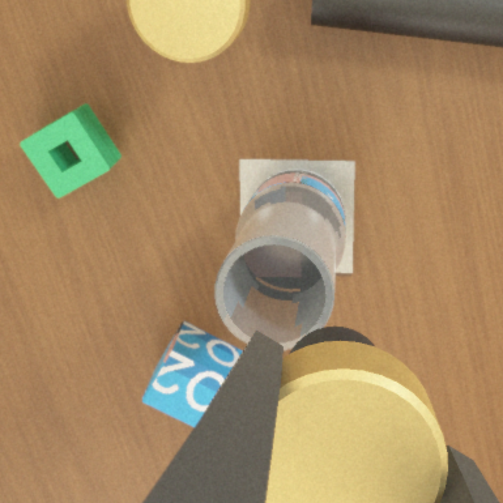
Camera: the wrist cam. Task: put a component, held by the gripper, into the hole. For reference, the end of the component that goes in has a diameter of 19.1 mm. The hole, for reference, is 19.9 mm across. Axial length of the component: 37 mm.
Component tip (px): (334, 374)
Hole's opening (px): (274, 294)
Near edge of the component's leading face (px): (341, 326)
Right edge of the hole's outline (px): (325, 302)
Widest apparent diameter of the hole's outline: 103 px
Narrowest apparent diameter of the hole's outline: 98 px
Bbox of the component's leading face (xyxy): [284, 326, 383, 420]
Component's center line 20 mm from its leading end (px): (338, 419)
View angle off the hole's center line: 16°
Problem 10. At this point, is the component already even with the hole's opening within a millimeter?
No
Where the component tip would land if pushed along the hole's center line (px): (335, 328)
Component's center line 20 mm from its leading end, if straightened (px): (333, 422)
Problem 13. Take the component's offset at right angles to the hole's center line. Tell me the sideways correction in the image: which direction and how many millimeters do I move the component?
Left, 12.7 mm
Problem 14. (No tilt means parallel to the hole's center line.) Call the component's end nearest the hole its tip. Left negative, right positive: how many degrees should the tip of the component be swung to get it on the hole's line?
2°
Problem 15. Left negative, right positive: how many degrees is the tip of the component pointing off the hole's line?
-2°
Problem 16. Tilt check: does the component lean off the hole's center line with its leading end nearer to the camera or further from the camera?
Further
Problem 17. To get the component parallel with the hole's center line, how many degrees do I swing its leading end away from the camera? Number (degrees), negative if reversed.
-2
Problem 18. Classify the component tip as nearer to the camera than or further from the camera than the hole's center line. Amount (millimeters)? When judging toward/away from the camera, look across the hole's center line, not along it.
4.9 mm further
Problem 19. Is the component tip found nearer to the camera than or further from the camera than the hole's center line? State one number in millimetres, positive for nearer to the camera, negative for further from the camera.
-4.9
